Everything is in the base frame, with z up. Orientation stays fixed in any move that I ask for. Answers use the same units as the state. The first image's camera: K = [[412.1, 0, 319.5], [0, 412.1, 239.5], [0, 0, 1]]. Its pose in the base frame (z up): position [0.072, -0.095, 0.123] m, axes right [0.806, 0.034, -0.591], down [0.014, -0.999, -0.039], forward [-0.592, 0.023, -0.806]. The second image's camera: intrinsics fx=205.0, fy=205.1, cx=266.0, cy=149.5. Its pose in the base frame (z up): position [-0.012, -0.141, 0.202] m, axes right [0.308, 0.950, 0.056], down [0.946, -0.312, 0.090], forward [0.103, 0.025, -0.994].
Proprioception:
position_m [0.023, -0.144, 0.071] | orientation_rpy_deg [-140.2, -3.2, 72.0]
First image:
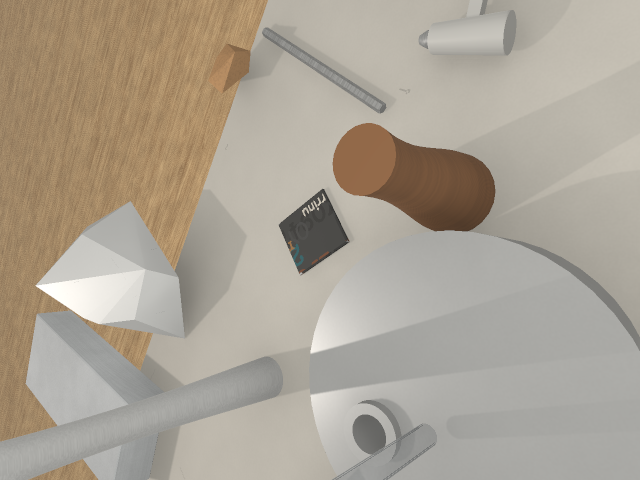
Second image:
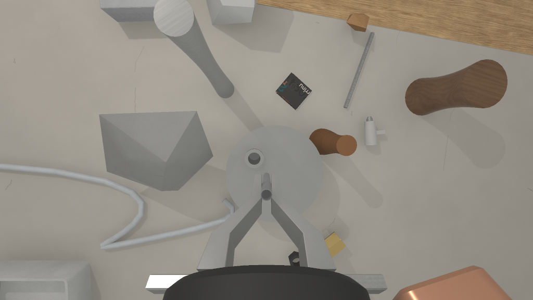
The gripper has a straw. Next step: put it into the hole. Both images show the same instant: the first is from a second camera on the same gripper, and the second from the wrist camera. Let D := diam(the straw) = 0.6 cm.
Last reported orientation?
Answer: [-140.2, -3.2, 72.0]
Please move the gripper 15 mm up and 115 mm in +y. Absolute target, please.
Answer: [0.023, -0.029, 0.086]
